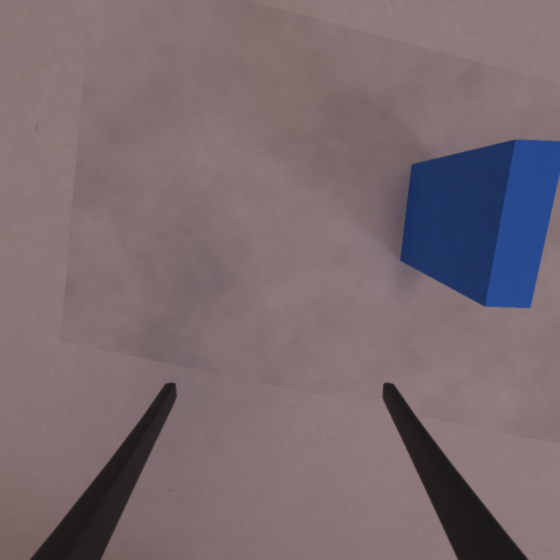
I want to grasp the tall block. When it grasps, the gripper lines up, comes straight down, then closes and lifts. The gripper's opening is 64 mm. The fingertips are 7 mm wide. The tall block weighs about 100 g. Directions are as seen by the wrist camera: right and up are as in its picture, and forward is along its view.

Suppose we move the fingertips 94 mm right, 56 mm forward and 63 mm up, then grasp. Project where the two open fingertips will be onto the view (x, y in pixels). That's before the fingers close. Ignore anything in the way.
(411, 219) and (547, 219)

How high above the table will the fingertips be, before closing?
65 mm

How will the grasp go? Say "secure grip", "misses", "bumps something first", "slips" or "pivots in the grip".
secure grip
